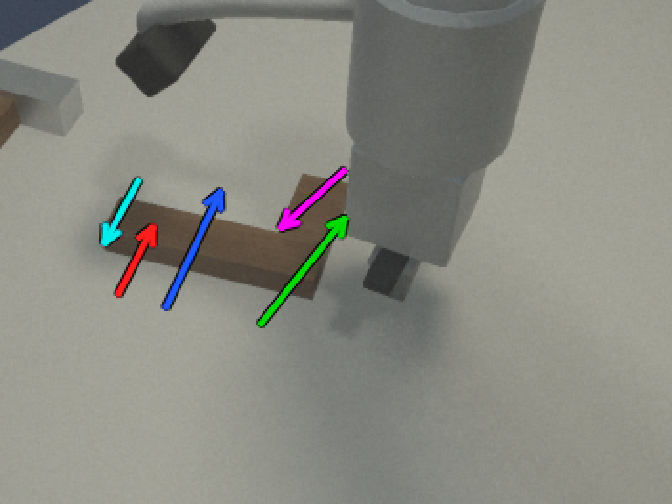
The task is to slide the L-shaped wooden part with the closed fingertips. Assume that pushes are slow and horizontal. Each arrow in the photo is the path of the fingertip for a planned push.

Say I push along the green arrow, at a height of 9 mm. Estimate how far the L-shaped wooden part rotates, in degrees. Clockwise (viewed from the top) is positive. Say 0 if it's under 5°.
-41
